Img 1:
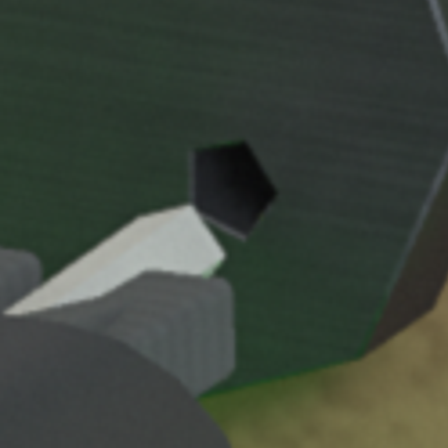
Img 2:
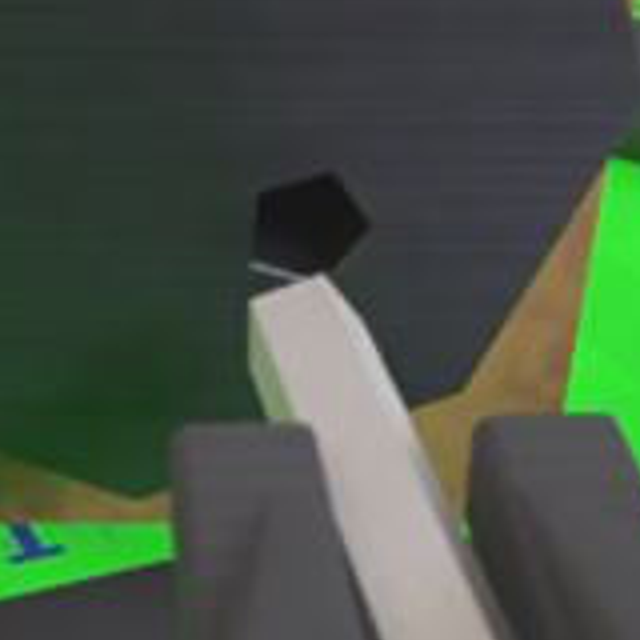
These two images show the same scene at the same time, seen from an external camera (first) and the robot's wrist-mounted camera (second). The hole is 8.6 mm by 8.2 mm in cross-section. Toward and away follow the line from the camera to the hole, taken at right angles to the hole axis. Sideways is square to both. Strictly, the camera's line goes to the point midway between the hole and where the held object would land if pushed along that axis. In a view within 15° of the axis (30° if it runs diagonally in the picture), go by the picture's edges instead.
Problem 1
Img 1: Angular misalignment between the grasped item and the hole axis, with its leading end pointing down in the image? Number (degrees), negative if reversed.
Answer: -3
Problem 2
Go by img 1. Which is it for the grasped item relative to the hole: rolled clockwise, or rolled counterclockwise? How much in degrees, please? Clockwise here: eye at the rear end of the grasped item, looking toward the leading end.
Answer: 2° counterclockwise
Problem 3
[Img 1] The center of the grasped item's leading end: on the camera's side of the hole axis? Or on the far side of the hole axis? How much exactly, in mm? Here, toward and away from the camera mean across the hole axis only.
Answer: 3 mm to the far side
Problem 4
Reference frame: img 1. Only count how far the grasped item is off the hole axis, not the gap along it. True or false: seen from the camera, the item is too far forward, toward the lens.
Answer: False
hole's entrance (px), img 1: [229, 187]
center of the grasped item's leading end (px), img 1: [177, 250]
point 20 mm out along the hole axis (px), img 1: [115, 252]
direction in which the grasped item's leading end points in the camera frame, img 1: [0.37, -0.29, 0.88]
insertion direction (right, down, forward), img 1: [0.45, -0.28, 0.84]
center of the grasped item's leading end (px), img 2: [300, 328]
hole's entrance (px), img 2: [307, 230]
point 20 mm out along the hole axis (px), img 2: [347, 379]
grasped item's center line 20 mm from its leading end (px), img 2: [372, 497]
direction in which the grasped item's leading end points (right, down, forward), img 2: [-0.09, -0.53, 0.84]
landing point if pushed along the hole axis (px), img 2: [288, 277]
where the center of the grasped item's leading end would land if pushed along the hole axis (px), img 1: [218, 226]
